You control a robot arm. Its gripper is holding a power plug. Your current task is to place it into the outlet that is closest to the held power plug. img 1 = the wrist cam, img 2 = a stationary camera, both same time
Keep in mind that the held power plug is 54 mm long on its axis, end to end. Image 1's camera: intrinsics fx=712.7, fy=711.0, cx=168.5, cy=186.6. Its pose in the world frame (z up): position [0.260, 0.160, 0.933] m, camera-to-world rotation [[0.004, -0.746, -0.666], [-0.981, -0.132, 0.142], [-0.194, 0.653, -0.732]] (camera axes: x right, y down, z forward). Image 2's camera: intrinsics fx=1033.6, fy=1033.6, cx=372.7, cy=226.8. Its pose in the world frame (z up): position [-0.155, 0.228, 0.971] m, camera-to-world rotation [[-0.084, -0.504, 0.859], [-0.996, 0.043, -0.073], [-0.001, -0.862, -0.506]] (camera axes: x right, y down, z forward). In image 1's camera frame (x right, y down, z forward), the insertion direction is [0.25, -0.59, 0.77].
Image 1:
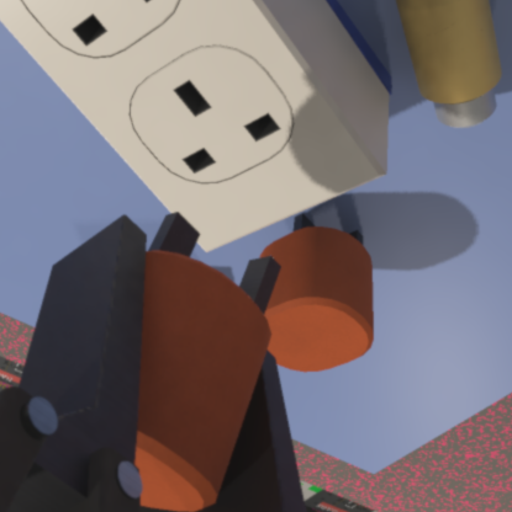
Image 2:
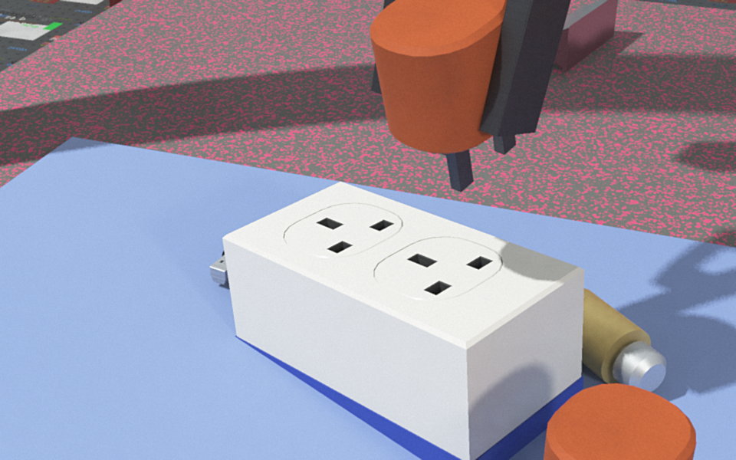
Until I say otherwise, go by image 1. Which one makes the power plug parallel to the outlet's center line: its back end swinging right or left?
Right
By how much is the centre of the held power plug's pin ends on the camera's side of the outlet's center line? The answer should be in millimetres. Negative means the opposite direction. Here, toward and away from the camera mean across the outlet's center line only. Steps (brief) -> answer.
Image 1: leading end at (204, 243), outlet at (209, 119)
Image 2: leading end at (461, 158), outlet at (438, 266)
Let g be the gap along the axis, d the offset away from image 1's camera, and s the offset to the right in image 1
s ≈ 9.5 mm
In image 1 it looks 26.7 mm out along the axis: 0.55 g + 0.83 d - 0.04 s = 26.7
In image 2 it looks 34.8 mm out along the axis: 0.87 g - 0.48 d - 0.05 s = 34.8
Solving: g = 42.9 mm, d = 4.2 mm
Answer: -4.2
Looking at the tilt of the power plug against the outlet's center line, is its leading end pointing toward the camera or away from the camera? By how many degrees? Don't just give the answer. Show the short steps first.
Leading end at (204, 243)
30 mm back along its center line: (154, 356)
If it were straight, that would be at (172, 342)
The difference has a component of 22.5 px away from the camera
At about 3.12 px/mm, that's 22.5 / 3.12 = 7.2 mm
Its back end leans asin(7.2 / 30) = 14° that way, so its leading end points toward the camera
Answer: Toward, 14°
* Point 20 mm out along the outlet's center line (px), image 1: (192, 160)
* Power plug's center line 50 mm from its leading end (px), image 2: (441, 22)
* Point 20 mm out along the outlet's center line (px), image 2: (436, 215)
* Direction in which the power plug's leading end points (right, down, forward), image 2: [0.17, 0.75, 0.64]
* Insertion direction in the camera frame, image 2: [0.06, 0.89, 0.45]
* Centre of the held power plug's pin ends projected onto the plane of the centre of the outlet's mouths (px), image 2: (464, 272)
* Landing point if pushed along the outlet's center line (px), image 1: (237, 142)
